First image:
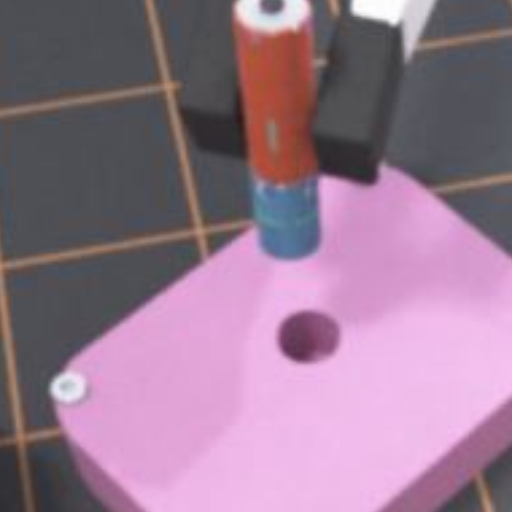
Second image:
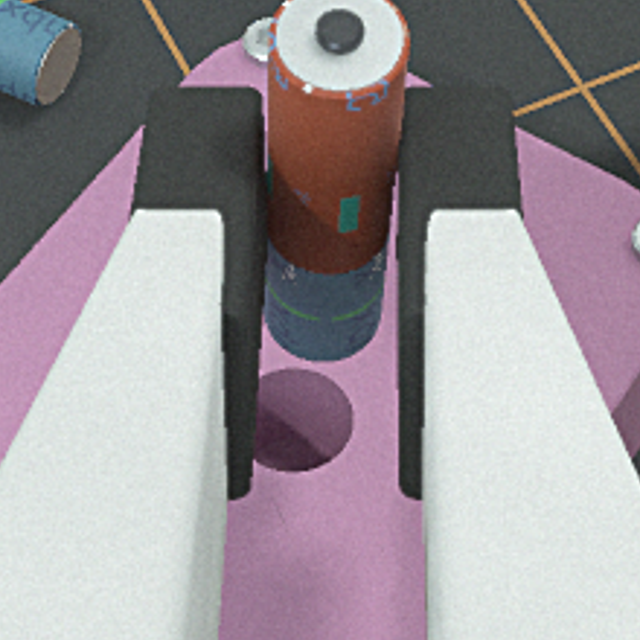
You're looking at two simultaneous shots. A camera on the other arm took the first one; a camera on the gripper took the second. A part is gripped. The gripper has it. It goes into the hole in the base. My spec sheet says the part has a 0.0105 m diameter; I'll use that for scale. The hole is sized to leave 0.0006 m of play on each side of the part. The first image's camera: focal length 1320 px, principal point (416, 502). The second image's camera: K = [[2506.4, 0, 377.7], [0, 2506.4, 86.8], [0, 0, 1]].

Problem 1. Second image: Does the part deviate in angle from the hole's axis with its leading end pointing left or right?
left

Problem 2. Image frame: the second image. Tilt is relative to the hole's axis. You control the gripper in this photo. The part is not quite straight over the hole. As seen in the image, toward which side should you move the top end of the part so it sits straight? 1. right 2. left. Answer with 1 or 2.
2

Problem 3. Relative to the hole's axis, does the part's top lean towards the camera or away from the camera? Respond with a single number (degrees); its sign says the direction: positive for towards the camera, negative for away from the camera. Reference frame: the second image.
+6

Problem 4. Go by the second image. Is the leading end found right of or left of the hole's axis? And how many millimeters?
3 mm right

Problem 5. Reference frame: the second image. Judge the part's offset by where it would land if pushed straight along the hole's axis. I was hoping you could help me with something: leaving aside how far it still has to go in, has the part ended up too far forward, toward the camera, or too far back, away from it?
forward

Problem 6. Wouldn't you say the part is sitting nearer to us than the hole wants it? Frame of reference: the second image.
Yes

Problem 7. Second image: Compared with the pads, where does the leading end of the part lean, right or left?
left
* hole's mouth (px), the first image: (308, 336)
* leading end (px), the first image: (290, 240)
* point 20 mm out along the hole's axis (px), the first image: (303, 267)
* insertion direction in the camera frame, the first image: [-0.03, 0.46, 0.89]
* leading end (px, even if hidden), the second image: (322, 311)
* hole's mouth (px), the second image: (293, 419)
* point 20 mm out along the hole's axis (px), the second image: (291, 303)
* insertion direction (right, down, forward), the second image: [-0.02, 0.63, 0.78]
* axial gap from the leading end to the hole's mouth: 23 mm
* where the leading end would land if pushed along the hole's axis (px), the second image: (322, 445)
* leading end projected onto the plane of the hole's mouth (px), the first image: (296, 320)

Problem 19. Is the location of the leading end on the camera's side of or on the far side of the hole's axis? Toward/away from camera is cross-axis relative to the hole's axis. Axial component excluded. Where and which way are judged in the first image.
far side

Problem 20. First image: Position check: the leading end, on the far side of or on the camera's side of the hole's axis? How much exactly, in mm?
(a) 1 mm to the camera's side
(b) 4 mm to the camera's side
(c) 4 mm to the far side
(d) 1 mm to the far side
c
